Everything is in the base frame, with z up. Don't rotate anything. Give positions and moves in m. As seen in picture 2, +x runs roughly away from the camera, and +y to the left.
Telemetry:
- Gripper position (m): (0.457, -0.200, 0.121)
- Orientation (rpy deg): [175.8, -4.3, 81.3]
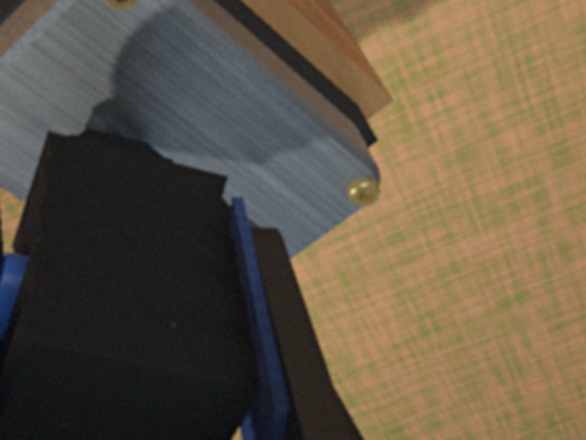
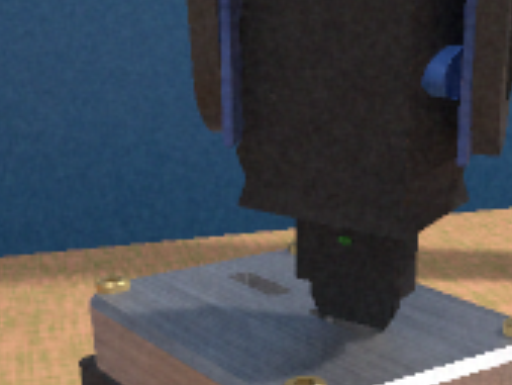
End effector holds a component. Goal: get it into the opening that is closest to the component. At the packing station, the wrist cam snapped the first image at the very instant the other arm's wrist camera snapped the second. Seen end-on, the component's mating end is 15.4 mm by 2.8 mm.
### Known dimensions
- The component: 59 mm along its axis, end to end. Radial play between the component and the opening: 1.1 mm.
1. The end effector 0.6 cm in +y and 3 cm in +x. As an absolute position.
(0.487, -0.194, 0.121)
